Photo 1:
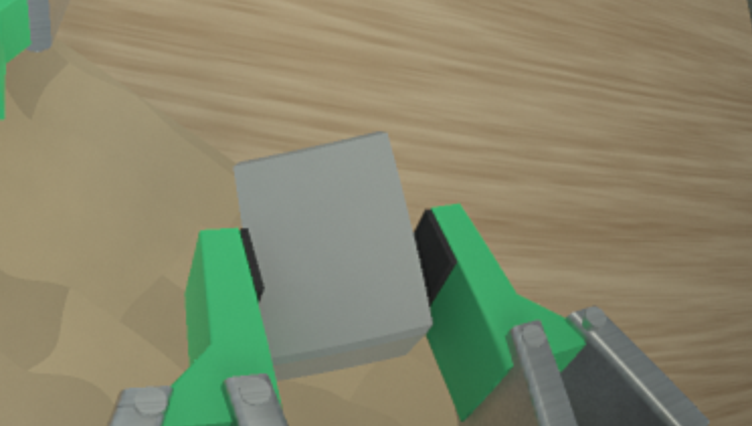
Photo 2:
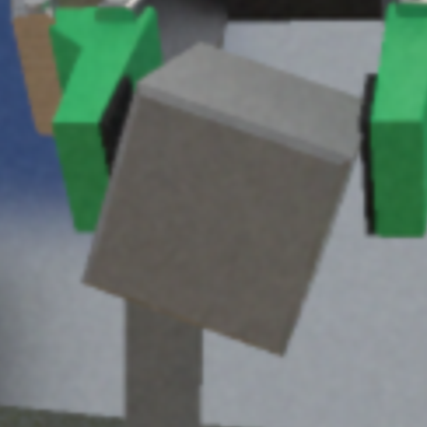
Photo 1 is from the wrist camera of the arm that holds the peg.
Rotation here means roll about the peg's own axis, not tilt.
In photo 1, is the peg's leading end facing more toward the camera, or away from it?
away
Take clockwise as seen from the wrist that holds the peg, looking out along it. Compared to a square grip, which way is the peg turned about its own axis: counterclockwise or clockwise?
counterclockwise
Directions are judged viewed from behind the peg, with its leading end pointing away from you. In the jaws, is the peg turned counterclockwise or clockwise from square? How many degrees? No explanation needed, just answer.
counterclockwise, 19.8°
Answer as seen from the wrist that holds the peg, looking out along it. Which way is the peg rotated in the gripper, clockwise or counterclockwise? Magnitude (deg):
counterclockwise, 19.8°
